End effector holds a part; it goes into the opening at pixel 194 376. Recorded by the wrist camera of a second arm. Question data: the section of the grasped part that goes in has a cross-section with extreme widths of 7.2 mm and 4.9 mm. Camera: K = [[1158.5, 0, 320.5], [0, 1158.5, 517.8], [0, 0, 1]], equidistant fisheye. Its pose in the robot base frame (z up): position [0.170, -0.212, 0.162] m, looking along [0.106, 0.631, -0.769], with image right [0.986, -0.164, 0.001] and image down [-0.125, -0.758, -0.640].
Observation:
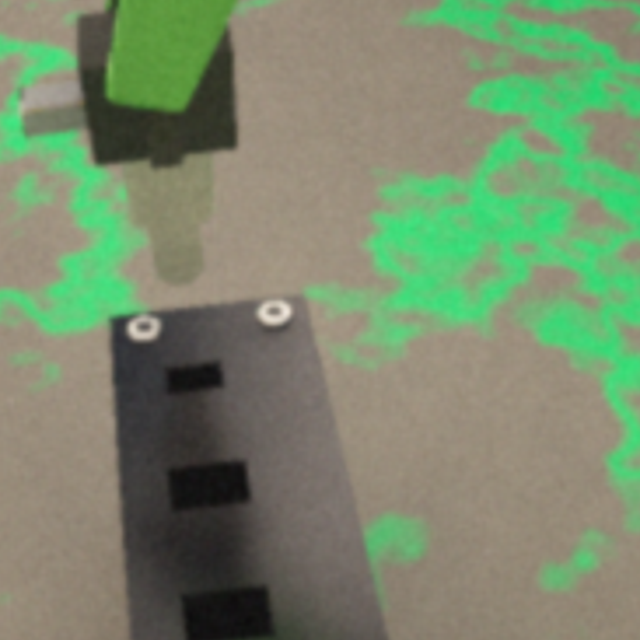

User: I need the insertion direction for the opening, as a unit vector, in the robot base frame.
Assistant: [0.00, 0.00, -1.00]

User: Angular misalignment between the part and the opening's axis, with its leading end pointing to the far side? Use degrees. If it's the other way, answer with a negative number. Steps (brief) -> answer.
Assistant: If it were straight, the part would be seen about 52° from end-on
It's seen about 41° from end-on
Its top leans 52 - 41 = 11° to the near side, so its leading end points to the far side
Answer: 11

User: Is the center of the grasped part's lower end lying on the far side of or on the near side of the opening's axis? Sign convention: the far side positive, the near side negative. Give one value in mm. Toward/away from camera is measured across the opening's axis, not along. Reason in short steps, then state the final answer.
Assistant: Leading end at [181, 280], opening at [194, 376]
Gap along the axis ≈ 8.5 mm
Pushed straight in, it lands at [185, 322]
Its miss has a component of 54.2 px to the far side
Scale that way ≈ 4.32 px/mm
Offset = 54.2 / 4.32 = 12.5 mm
Answer: 12.5

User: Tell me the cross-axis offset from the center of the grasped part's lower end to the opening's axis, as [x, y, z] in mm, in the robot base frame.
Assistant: [0.4, -12.5, 0.0]

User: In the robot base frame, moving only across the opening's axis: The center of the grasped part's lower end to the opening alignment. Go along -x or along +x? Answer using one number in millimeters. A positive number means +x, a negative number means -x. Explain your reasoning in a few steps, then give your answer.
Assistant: Move right ≈ 0.5 mm, along [1.00, -0.01, 0.00]
Move to the far side ≈ -12.5 mm, along [0.01, 1.00, 0.00]
x: 0.5 × 1.0 + -12.5 × 0.01 = 0.4 mm
Answer: 0.4

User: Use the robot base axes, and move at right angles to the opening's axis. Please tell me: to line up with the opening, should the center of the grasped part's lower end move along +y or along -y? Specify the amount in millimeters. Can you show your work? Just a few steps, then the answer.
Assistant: Move right ≈ 0.5 mm, along [1.00, -0.01, 0.00]
Move to the far side ≈ -12.5 mm, along [0.01, 1.00, 0.00]
y: 0.5 × -0.01 + -12.5 × 1.0 = -12.5 mm
Answer: -y, 12.5 mm

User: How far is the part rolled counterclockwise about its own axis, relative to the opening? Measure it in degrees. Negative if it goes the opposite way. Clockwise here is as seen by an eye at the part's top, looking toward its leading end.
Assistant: 0
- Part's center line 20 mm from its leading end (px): [169, 186]
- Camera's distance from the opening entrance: 17.3 cm
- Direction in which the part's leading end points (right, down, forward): [-0.02, 0.49, 0.87]
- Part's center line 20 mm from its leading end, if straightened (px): [170, 170]
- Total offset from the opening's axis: 12.6 mm
